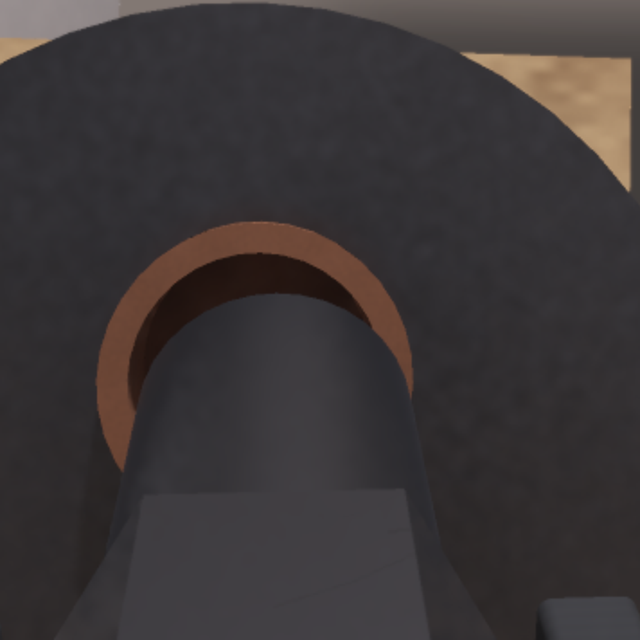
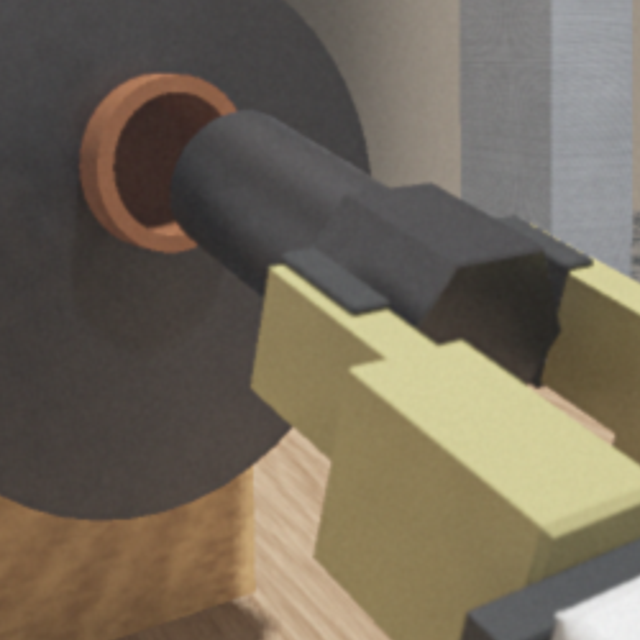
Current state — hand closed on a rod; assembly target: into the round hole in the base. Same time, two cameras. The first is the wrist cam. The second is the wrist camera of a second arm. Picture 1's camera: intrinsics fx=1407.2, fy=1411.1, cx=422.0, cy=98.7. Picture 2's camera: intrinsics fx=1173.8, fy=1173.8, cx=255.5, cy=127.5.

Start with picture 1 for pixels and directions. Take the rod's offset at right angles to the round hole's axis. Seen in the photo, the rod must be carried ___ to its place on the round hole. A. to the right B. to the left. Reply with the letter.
B
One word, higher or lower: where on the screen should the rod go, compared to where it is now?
higher
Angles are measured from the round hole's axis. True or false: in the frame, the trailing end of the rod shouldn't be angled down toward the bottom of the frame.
True
